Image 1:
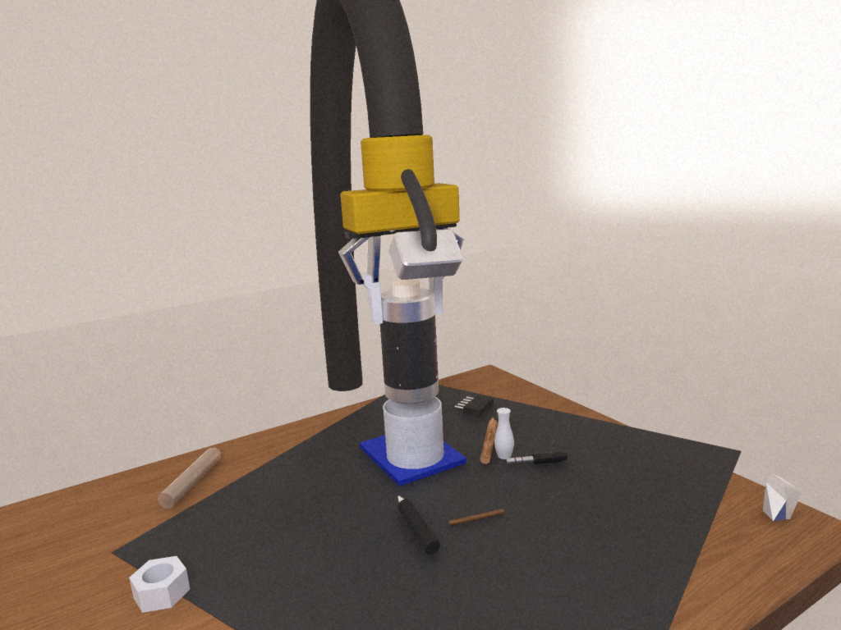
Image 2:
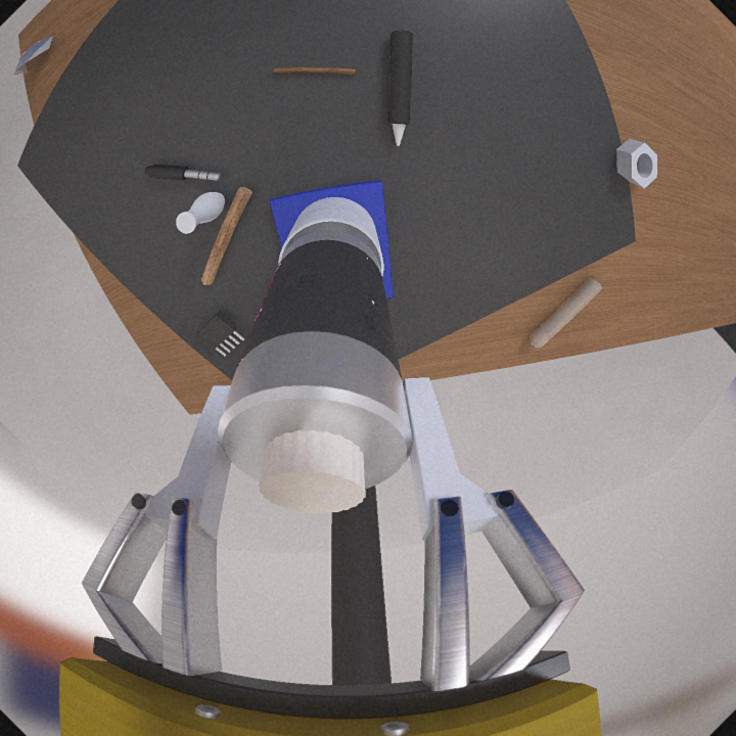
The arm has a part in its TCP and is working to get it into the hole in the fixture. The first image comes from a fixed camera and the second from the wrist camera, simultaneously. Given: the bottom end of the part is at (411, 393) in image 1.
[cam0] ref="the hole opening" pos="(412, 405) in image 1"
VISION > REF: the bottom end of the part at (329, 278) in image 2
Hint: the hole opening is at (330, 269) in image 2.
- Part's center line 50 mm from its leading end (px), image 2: (323, 330)
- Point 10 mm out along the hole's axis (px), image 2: (329, 276)
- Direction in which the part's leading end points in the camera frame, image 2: [-0.05, -0.69, 0.73]
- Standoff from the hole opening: 14 mm
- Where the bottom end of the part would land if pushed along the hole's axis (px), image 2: (330, 267)
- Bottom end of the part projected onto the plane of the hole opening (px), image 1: (412, 405)
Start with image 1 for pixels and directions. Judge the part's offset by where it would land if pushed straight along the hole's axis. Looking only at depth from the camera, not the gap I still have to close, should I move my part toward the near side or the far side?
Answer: Toward the far side.
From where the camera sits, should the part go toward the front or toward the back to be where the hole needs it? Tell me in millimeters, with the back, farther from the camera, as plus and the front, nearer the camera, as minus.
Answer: +1 mm
